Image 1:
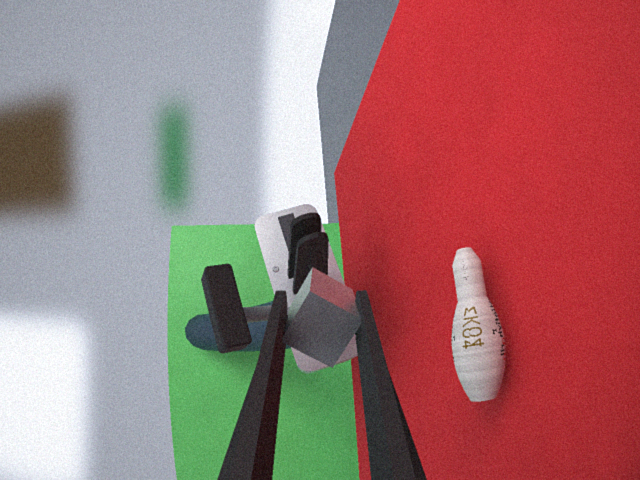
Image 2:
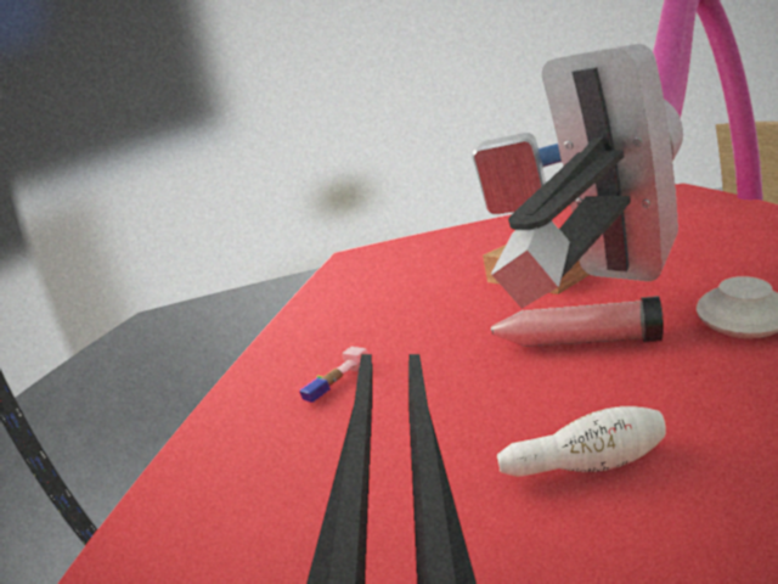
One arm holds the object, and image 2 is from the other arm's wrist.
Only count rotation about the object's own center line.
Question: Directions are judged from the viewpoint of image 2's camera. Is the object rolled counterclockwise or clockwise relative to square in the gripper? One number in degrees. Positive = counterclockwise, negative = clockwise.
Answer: 30

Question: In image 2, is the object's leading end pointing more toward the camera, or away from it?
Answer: toward

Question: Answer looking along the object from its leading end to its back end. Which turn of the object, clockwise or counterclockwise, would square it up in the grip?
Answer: clockwise
